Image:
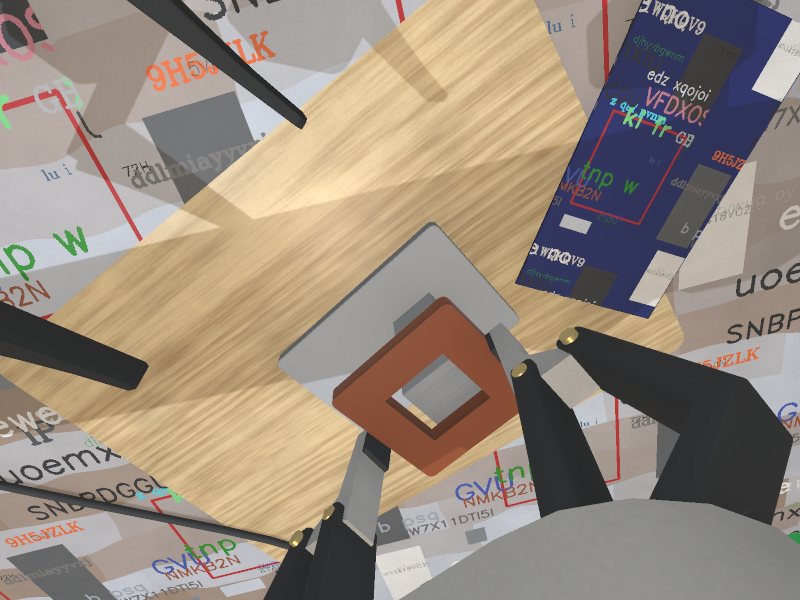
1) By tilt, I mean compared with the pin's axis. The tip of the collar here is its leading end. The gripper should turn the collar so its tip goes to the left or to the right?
So the tip goes to the right.
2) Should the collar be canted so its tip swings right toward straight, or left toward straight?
Right
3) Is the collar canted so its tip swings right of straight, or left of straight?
Left
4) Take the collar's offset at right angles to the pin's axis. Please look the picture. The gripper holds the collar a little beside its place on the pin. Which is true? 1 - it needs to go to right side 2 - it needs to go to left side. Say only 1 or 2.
1
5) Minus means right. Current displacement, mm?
4 mm
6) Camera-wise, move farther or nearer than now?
Farther
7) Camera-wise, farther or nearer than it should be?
Nearer
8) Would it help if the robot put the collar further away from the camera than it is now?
Yes
